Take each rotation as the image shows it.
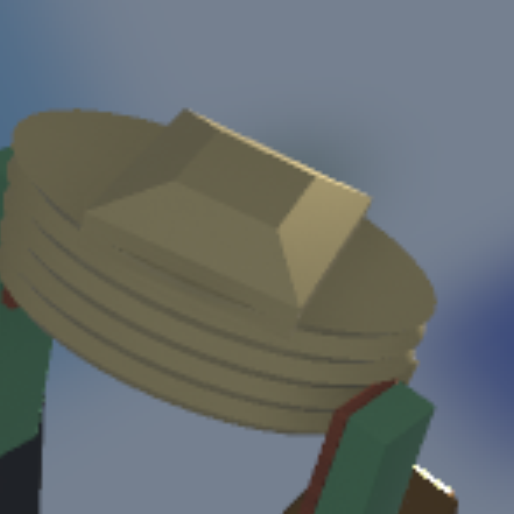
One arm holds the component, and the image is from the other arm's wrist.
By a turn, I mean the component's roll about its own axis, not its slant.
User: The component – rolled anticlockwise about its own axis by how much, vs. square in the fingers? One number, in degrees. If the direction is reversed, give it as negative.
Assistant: 19
